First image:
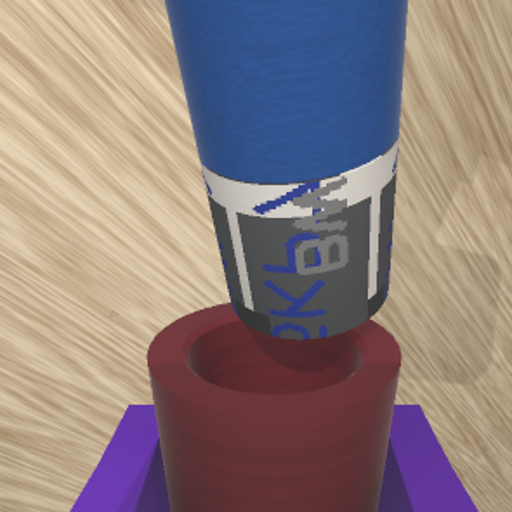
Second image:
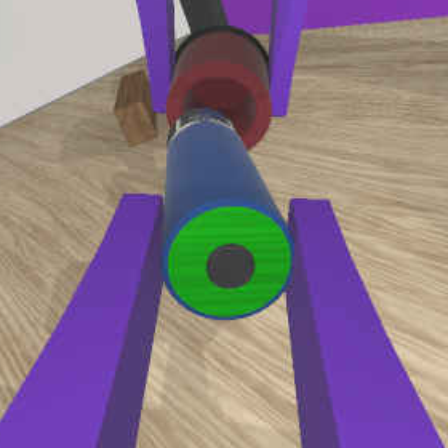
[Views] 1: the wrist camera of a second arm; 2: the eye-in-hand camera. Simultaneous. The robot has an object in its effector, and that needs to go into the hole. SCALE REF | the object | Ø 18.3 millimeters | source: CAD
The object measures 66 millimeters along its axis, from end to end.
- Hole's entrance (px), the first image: [274, 345]
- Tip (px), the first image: [308, 289]
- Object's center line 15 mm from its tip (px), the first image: [298, 158]
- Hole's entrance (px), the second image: [218, 113]
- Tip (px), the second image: [202, 142]
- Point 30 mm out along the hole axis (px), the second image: [214, 177]
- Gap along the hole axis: 3.9 mm
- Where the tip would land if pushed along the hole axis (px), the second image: [203, 135]
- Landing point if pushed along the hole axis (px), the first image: [307, 320]
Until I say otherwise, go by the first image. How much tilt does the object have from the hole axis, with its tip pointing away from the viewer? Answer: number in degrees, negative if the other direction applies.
+16
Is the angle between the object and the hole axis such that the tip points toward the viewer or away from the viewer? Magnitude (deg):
Away, 16 deg
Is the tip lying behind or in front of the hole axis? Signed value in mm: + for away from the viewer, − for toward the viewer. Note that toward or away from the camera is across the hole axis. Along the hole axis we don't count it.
+6.8
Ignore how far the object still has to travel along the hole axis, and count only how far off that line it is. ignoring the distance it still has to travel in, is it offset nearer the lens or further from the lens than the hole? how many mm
further from the lens, 6.8 mm
